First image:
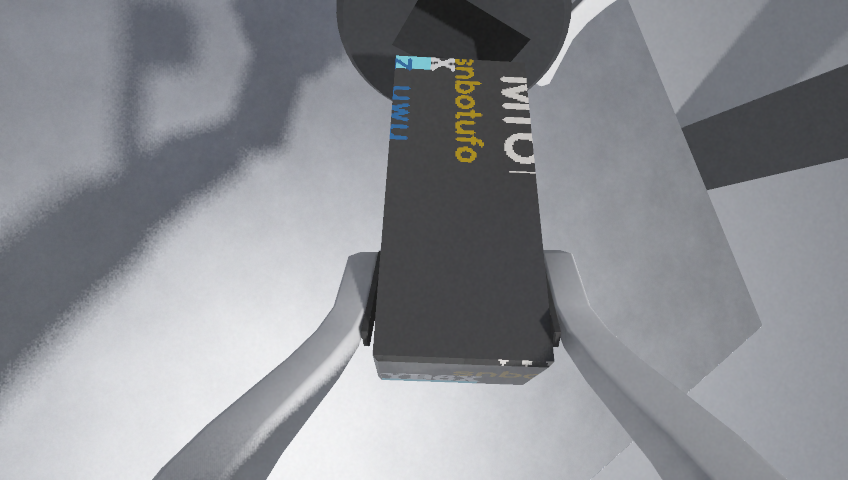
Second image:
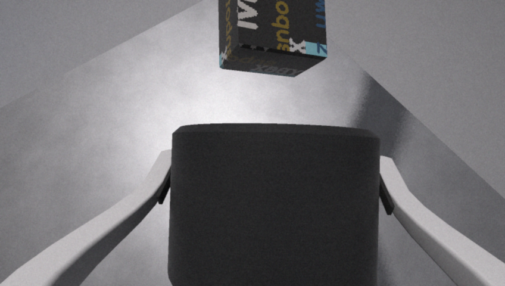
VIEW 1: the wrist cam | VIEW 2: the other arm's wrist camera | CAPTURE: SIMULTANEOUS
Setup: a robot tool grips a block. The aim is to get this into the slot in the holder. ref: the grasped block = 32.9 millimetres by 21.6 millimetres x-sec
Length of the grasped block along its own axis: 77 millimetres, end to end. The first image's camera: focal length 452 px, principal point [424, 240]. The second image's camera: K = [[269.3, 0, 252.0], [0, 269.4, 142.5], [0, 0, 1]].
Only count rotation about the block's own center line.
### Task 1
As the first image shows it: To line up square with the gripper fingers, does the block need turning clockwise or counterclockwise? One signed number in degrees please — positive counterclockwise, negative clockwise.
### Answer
+6.6
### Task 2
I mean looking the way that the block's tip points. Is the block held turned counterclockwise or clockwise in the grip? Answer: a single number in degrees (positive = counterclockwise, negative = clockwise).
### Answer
-6.6
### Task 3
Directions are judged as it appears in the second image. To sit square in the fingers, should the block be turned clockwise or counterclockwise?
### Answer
Clockwise
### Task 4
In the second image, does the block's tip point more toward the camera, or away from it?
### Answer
Toward
